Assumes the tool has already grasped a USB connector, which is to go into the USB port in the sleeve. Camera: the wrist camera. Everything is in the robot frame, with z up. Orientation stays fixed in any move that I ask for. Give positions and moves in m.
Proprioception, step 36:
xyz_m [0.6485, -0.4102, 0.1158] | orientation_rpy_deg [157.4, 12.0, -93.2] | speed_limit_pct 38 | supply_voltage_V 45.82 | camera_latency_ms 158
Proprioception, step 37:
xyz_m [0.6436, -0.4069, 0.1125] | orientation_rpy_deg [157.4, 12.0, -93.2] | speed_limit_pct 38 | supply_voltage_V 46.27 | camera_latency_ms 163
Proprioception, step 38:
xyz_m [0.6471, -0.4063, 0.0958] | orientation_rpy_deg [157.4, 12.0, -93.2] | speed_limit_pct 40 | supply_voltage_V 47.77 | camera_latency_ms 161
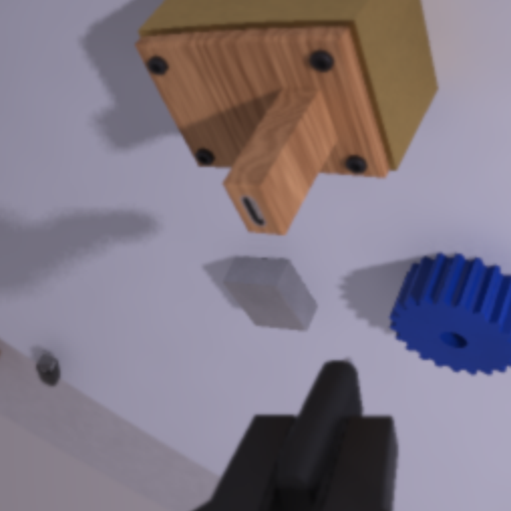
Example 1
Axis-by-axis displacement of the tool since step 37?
[0.0035, 0.0006, -0.0167]
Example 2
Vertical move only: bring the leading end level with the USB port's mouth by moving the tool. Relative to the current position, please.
[0.0000, 0.0000, -0.0130]
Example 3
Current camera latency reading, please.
161 ms
